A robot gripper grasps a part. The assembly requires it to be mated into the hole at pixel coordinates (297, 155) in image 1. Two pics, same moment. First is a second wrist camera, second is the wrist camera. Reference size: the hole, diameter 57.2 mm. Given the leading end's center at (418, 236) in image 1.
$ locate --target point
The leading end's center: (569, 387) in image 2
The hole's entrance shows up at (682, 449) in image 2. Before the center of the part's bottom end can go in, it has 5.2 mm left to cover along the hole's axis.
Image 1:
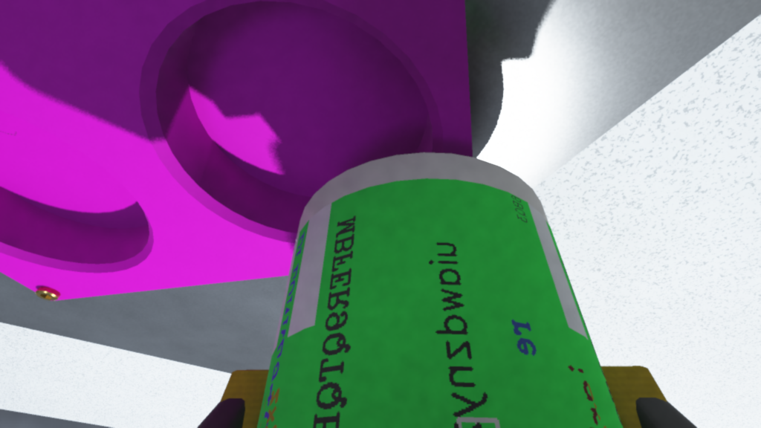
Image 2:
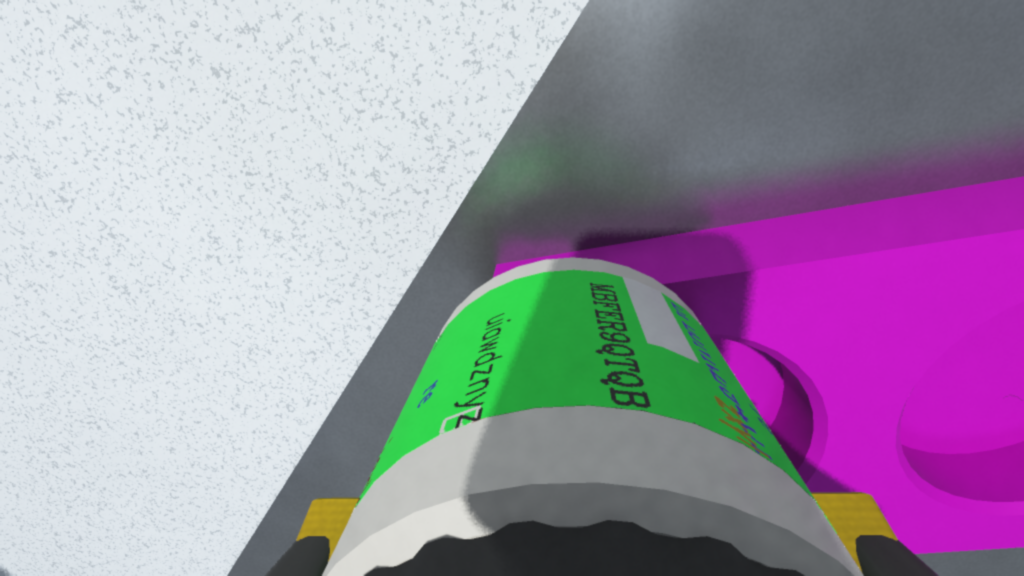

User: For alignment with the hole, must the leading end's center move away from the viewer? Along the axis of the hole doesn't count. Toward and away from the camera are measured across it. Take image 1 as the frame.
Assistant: No

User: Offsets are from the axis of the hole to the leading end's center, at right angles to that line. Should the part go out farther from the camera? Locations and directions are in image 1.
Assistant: No

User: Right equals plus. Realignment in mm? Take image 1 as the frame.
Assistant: -29 mm

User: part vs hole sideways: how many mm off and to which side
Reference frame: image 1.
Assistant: 29 mm, right

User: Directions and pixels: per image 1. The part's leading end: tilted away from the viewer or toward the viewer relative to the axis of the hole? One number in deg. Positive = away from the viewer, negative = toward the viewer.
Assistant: -4

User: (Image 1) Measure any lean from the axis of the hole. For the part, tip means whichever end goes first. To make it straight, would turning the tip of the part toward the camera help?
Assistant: No

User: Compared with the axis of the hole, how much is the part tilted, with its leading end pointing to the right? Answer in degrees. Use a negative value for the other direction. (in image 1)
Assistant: -1

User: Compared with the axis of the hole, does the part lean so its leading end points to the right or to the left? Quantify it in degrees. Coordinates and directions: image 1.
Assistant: Left, 1°
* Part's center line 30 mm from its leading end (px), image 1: (426, 367)
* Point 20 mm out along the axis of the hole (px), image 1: (275, 225)
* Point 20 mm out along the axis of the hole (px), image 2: (708, 528)
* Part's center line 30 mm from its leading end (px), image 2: (575, 506)
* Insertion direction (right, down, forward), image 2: [0.07, -0.44, 0.90]
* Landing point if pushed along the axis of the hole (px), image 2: (568, 371)
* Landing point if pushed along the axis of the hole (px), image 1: (417, 220)

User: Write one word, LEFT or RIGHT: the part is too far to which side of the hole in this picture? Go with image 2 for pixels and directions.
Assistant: LEFT
